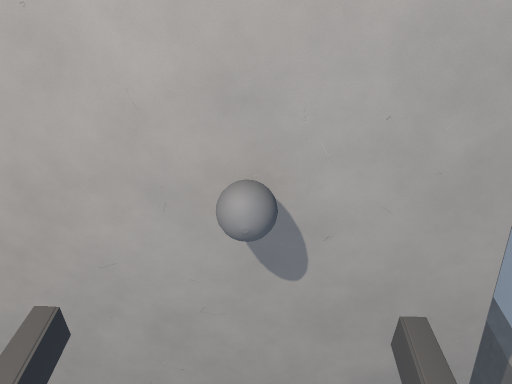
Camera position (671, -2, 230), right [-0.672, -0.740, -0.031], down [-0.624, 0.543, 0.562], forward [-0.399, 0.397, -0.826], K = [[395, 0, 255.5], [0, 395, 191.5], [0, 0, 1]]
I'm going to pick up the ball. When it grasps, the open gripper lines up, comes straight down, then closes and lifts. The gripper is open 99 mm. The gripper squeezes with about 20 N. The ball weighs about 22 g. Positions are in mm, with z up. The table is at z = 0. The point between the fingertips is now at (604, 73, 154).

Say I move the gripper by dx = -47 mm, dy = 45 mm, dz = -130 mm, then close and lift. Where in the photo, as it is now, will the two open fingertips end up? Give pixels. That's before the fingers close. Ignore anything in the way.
(173, 221) and (322, 225)

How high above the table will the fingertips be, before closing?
24 mm

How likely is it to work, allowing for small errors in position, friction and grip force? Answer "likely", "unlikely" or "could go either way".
likely

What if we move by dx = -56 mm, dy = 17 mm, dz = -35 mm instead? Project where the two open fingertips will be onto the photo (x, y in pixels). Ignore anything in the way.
(185, 332) and (407, 339)

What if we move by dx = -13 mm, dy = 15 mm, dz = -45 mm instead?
(117, 262) and (351, 268)

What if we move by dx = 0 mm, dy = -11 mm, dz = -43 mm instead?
(130, 214) and (391, 220)
